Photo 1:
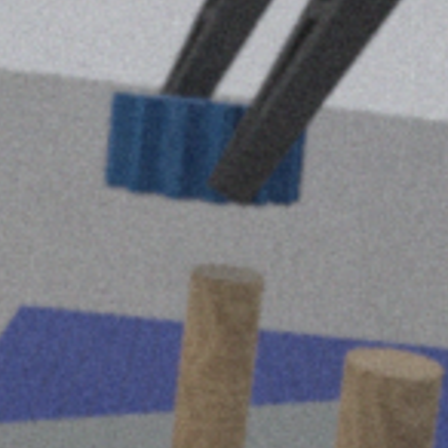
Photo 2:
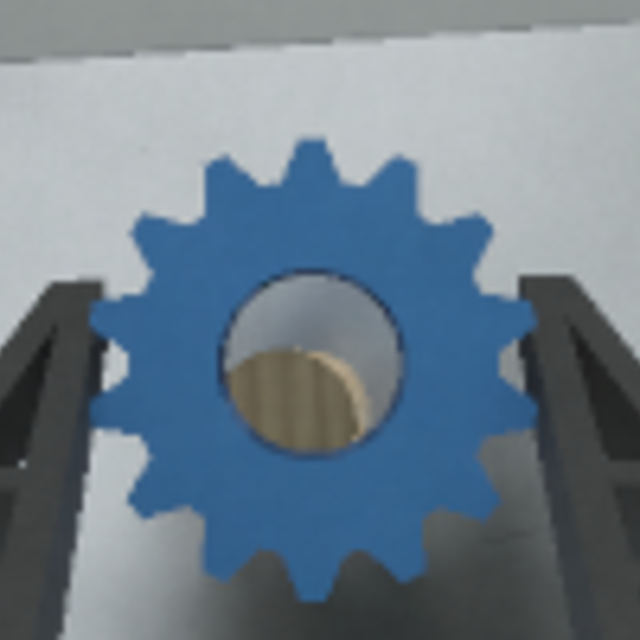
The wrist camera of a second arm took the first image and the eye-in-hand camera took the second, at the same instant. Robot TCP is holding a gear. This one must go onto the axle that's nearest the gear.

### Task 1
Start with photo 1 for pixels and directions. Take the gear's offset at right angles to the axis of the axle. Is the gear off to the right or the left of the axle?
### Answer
It's off to the left.
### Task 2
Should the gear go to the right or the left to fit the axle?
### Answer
It should go to the right.
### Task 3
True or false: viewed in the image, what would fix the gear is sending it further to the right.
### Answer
True
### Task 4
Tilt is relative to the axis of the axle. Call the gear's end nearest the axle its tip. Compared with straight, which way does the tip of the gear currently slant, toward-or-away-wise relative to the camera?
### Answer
Toward the camera
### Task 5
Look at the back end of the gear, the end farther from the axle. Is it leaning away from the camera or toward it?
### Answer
Away
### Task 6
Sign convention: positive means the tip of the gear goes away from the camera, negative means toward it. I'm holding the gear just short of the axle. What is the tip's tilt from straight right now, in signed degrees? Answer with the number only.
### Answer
-2.2
